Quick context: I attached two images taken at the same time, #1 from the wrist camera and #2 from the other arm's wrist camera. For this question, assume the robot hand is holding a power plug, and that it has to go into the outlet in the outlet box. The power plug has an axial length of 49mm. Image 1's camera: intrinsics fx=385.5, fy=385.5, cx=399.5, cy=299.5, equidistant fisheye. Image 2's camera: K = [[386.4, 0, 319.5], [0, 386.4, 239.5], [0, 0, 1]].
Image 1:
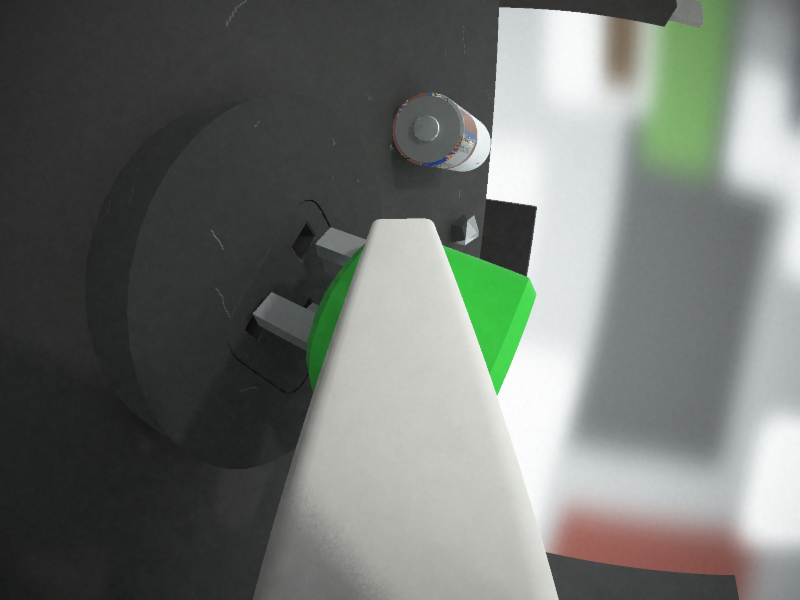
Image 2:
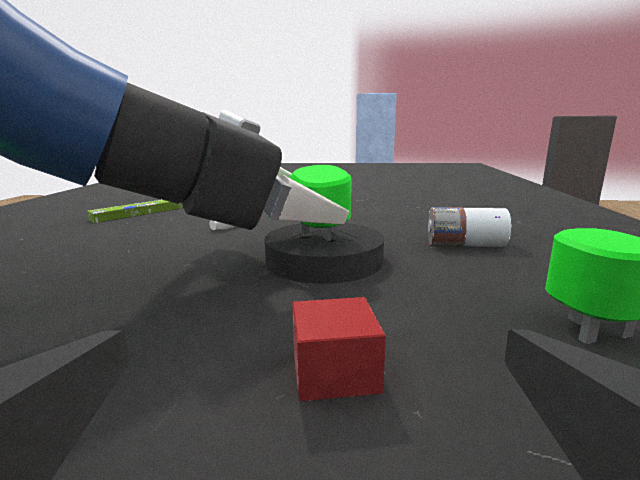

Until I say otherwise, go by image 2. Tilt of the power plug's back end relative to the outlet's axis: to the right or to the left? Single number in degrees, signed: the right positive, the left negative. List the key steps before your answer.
Tip at (322, 234)
30 mm back along its center line: (321, 198)
If it were straight, that would be at (322, 196)
The difference has a component of 1.0 px to the left
At about 1.35 px/mm, that's 1.0 / 1.35 = 0.7 mm
Its back end leans asin(0.7 / 30) = 1° that way, so its tip points to the right
Final answer: -1
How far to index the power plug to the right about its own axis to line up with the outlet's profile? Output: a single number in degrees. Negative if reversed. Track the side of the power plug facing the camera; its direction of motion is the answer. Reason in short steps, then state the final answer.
Across its tip, its midline runs from (305, 238) to (339, 230)
Matched to the outlet, that would run from (307, 240) to (337, 229)
So it's rolled about 10° to the left
Final answer: 10
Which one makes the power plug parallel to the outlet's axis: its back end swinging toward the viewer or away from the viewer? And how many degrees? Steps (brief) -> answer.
If it were straight, the power plug would be seen about 74° from end-on
It's seen about 63° from end-on
Its back end leans 74 - 63 = 11° toward the viewer, so its tip points away from the viewer
Final answer: away, 11°
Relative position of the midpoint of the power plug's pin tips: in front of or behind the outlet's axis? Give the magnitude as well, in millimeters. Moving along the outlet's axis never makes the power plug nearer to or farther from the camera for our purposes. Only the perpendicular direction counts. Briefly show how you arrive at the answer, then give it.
Image 2: tip at (322, 234), outlet at (324, 237)
Image 1: tip at (303, 298), outlet at (300, 300)
Let g be the gap along the axis, d the offset away from image 2's camera, and s the offset to the right in image 2
s ≈ -1.2 mm
In image 2 it looks 2.3 mm out along the axis: 0.96 g + 0.29 d = 2.3
In image 1 it looks -0.7 mm across the axis (down is positive): -0.86 d - 0.52 s = -0.7
Solving: g = 1.9 mm, d = 1.5 mm
Final answer: behind, 1.5 mm
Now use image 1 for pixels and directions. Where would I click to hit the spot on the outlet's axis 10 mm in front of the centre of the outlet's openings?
(334, 309)
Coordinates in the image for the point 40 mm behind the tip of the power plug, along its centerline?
(459, 368)
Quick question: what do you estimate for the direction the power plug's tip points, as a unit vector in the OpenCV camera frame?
[-0.88, -0.36, 0.30]
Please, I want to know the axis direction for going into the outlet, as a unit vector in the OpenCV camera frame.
[-0.91, -0.19, 0.36]
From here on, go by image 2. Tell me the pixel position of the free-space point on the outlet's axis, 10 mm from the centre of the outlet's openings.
(324, 225)
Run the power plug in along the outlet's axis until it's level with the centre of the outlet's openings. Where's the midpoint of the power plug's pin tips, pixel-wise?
(322, 237)
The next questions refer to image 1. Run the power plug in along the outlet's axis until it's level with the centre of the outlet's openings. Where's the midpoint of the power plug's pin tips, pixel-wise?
(296, 297)
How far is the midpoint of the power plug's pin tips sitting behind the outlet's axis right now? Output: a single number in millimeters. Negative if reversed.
-1.8
